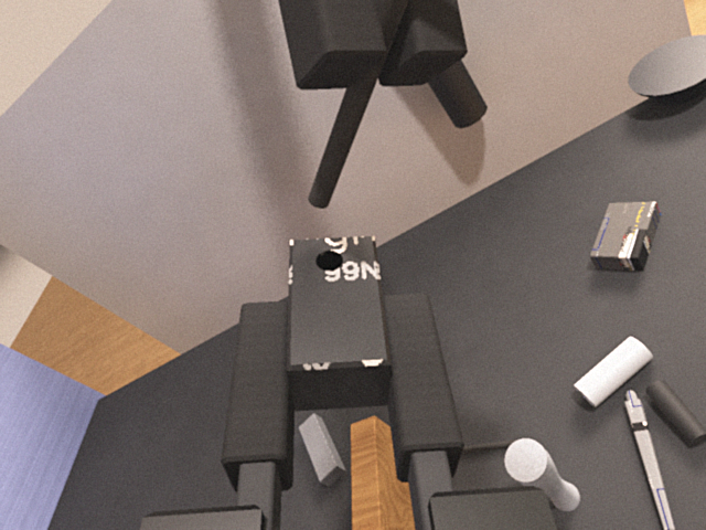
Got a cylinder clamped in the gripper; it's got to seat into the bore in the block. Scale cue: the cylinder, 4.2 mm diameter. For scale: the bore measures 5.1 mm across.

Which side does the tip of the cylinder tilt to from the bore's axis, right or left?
left
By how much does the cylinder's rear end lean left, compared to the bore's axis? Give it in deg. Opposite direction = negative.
-20
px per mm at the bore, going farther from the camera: 4.1
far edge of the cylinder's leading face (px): (317, 194)
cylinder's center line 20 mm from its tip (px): (352, 108)
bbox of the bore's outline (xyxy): [315, 250, 343, 271]
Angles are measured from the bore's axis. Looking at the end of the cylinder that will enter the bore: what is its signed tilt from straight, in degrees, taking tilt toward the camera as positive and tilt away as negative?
4°
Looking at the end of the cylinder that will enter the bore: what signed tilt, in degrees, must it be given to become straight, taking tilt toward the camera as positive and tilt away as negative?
-4°
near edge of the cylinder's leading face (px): (319, 208)
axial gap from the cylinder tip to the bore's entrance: 5 mm
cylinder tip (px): (318, 201)
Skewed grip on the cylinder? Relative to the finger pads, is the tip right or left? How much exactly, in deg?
7° left
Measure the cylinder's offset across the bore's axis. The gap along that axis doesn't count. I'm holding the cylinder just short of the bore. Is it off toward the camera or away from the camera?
It's off away from the camera.
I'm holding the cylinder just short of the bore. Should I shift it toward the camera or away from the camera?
I should shift it toward the camera.
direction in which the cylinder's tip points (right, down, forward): [-0.32, 0.67, 0.66]
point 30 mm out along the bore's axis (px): (320, 120)
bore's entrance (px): (329, 260)
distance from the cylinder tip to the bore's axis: 11 mm
